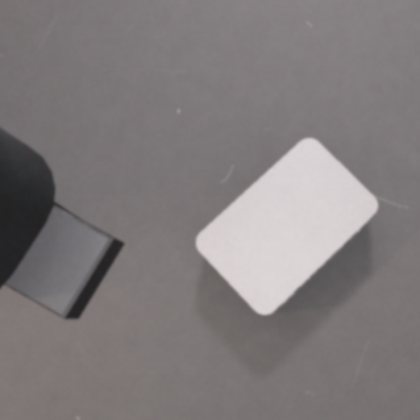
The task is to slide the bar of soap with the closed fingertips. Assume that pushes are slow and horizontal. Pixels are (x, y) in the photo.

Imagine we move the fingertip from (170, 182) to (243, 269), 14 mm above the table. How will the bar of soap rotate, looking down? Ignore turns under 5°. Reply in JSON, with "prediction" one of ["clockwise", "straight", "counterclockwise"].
{"prediction": "counterclockwise"}
